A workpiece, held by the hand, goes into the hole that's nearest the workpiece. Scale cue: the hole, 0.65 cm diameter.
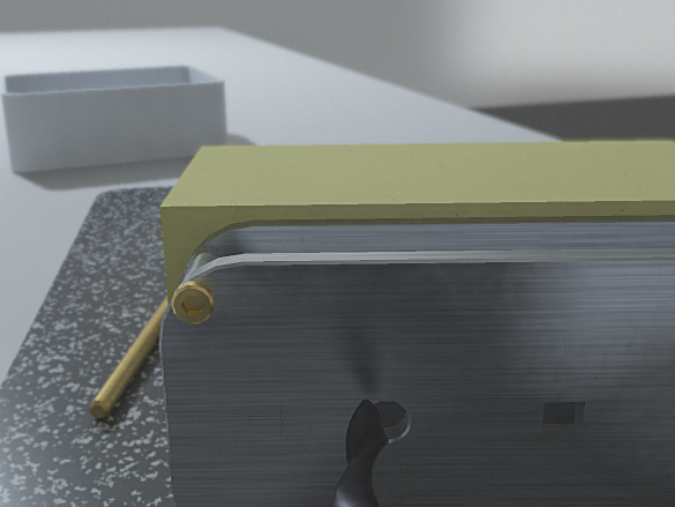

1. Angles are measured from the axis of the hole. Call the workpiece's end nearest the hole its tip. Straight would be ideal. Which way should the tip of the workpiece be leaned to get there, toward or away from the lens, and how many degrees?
Toward the lens, 2°

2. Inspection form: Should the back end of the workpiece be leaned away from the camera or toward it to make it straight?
The back end should be leaned 2° away from the camera.

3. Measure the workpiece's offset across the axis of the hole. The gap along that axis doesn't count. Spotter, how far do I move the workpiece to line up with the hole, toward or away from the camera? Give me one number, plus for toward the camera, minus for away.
-4 mm

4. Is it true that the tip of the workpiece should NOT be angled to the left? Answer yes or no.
no

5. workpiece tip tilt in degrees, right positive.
8

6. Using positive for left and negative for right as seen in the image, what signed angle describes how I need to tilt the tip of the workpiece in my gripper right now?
8°

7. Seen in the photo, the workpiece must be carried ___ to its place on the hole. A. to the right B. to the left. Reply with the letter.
A

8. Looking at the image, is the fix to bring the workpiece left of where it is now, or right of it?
The fix is to bring it right.
